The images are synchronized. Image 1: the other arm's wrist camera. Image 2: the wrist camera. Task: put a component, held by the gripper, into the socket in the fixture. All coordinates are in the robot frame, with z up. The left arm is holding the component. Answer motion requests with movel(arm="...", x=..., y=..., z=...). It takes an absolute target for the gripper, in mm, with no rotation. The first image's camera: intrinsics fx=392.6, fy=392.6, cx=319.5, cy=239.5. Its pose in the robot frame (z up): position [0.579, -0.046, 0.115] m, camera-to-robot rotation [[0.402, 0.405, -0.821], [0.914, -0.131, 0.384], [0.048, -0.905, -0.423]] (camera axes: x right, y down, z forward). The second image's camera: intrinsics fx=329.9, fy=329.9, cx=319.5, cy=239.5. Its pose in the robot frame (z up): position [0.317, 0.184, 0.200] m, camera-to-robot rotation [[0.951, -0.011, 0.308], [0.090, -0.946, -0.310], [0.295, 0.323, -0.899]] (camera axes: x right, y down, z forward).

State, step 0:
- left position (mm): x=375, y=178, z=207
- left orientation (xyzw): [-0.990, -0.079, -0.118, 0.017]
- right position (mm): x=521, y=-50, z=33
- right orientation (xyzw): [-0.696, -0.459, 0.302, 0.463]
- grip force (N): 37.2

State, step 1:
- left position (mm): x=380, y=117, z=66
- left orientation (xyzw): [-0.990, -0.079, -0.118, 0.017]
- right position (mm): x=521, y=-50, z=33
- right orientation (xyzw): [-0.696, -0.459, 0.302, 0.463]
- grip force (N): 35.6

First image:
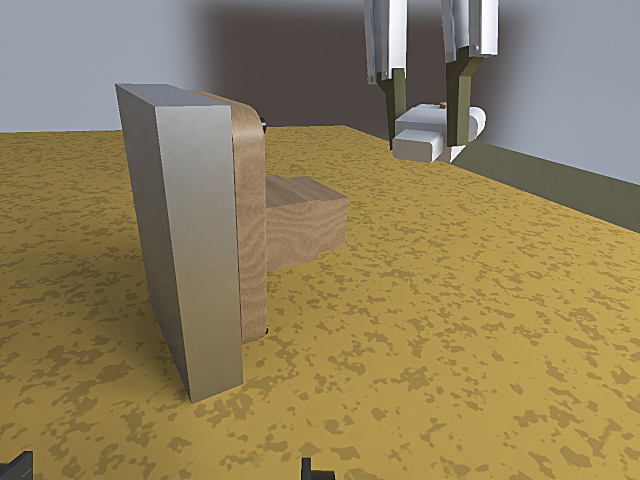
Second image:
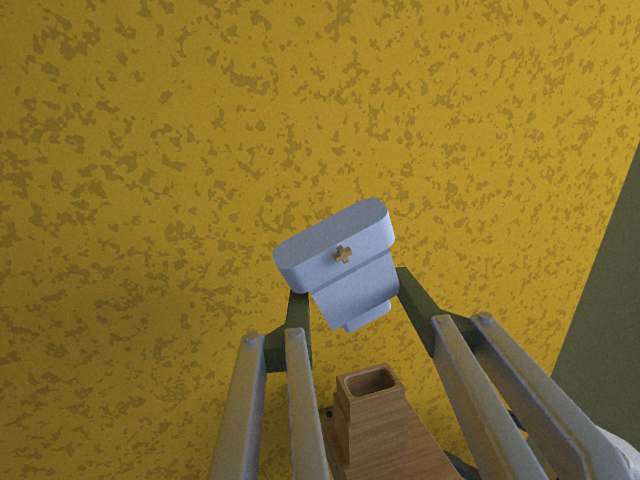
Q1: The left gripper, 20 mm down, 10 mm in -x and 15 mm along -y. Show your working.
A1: Now at x=380, y=117, z=66
Move by x=-10, y=-15, z=-20
x: 380 - 10 = 370
y: 117 - 15 = 102
z: 66 - 20 = 46
Answer: movel(arm="left", x=370, y=102, z=46)
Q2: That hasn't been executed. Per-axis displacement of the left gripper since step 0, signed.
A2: x=5, y=-61, z=-141
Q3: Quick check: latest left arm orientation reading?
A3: [-0.990, -0.079, -0.118, 0.017]
